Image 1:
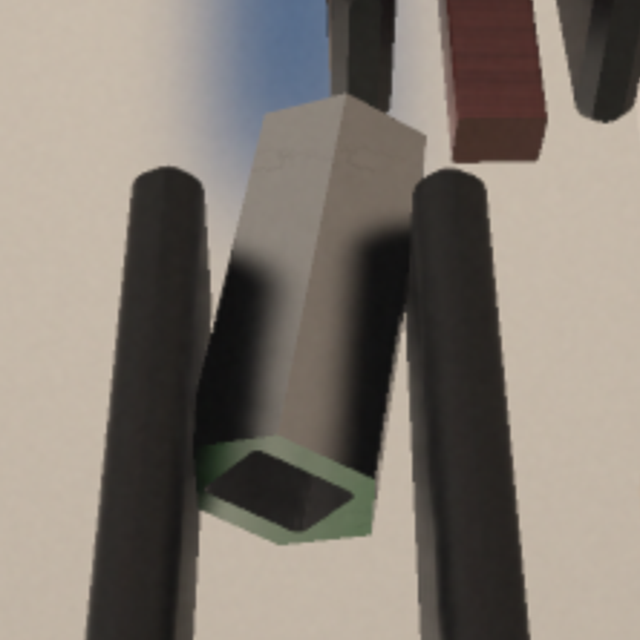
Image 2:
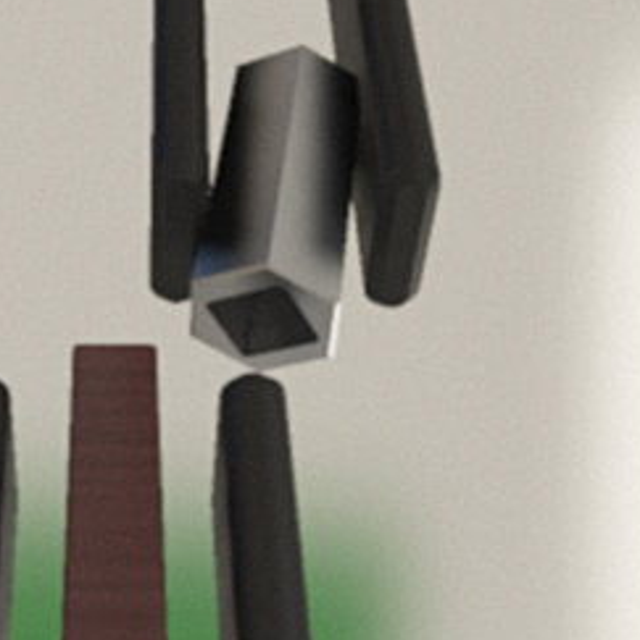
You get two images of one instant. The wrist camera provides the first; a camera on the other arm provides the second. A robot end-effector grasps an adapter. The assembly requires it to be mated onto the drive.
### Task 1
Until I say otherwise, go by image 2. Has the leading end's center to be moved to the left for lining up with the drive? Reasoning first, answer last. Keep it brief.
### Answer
Leading end at (262, 322), drive at (114, 376)
Gap along the axis ≈ 2.5 mm
Pushed straight on, it lands at (265, 344)
Its miss has a component of 152.5 px to the right
Scale that way ≈ 13.48 px/mm
Offset = 152.5 / 13.48 = 11.3 mm
So: yes
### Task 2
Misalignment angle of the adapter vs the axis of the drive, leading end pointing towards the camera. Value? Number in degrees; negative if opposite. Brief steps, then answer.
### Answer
Leading end at (262, 322)
20 mm back along its center line: (290, 144)
If it were straight, that would be at (243, 173)
The difference has a component of 30.5 px nearer to the camera
At about 9.7 px/mm, that's 30.5 / 9.7 = 3.1 mm
Its rear end leans asin(3.1 / 20) = 9° that way, so its leading end points further from the camera
So: -9
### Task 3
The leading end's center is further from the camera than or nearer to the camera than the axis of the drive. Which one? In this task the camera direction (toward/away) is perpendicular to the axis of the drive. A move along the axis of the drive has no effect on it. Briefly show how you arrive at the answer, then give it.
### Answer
Image 2: leading end at (262, 322), drive at (114, 376)
Image 1: leading end at (344, 151), drive at (498, 140)
Let g be the gap along the axis, d the offset away from image 2's camera, and s the offset to the right in image 2
s ≈ 11.3 mm
In image 2 it looks 4.1 mm out along the axis: 0.67 g - 0.74 d + 0.06 s = 4.1
In image 1 it looks -0.2 mm out along the axis: 0.87 g + 0.48 d - 0.11 s = -0.2
Solving: g = 2.5 mm, d = -2.4 mm
So: nearer
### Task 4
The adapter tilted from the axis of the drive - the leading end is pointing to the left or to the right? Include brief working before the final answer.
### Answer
Leading end at (262, 322)
20 mm back along its center line: (290, 144)
If it were straight, that would be at (243, 173)
The difference has a component of 46.8 px to the right
At about 11.75 px/mm, that's 46.8 / 11.75 = 4.0 mm
Its rear end leans asin(4.0 / 20) = 12° that way, so its leading end points to the left
So: left
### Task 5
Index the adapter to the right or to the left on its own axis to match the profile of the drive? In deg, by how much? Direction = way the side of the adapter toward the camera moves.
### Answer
29° right
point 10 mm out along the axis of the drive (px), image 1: (512, 269)
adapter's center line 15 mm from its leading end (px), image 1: (309, 334)
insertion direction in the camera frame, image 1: [-0.01, -0.80, 0.60]
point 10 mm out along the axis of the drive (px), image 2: (114, 293)
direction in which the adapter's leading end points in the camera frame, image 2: [-0.20, 0.67, -0.72]
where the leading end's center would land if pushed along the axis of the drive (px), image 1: (343, 119)
